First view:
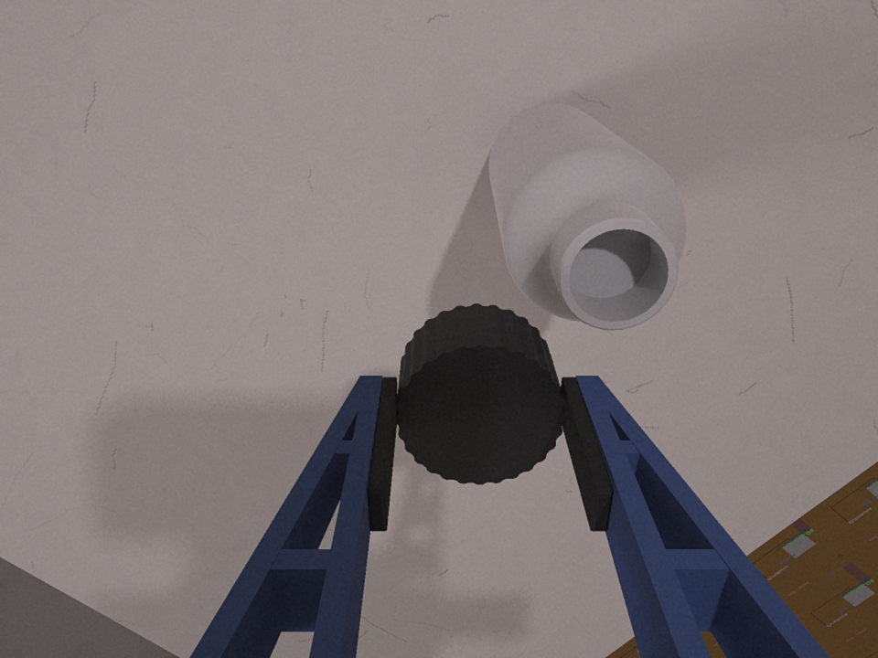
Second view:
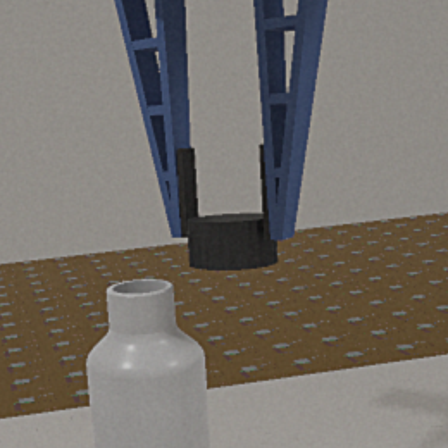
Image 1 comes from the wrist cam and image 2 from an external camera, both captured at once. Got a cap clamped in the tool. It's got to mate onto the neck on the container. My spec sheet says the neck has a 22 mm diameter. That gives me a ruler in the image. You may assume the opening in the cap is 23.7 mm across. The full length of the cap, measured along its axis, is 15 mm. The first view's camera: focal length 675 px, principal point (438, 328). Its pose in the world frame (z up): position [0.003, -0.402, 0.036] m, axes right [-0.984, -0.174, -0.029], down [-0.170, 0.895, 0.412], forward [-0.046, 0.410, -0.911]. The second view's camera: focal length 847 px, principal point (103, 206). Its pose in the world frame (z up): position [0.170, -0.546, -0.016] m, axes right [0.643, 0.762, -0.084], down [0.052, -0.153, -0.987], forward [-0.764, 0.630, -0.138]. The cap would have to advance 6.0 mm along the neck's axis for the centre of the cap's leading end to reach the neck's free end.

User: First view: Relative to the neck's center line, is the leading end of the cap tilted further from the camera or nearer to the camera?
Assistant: Nearer
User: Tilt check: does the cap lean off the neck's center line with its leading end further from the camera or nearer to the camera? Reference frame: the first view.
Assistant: Nearer
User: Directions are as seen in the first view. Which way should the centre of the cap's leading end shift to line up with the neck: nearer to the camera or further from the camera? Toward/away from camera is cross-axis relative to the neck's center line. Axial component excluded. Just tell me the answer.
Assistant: Nearer
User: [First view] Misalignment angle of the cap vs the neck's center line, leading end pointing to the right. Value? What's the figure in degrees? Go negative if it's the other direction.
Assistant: 0
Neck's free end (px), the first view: (618, 276)
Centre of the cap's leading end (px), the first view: (476, 372)
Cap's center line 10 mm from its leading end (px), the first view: (478, 402)
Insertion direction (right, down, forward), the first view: [0.03, -0.41, 0.91]
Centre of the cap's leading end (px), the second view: (233, 263)
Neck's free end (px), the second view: (139, 286)
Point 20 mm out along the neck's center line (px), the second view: (134, 227)
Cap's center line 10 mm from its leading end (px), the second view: (231, 232)
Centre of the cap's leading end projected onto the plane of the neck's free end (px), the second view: (234, 281)
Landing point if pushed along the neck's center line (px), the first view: (475, 357)
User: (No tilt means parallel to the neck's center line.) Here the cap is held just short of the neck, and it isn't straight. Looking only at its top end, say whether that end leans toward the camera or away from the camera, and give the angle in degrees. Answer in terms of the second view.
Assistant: Away from the camera, 4°
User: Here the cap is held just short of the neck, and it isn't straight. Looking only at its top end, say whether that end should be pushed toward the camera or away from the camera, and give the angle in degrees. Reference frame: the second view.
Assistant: Toward the camera, 4°
